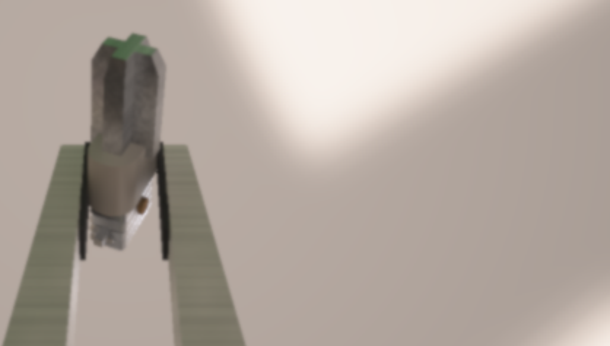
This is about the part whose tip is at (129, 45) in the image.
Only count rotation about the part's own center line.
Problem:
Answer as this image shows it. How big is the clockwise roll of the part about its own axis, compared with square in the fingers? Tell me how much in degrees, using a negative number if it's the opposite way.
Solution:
23
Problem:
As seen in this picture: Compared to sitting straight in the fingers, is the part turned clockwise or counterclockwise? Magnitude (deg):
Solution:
23° clockwise
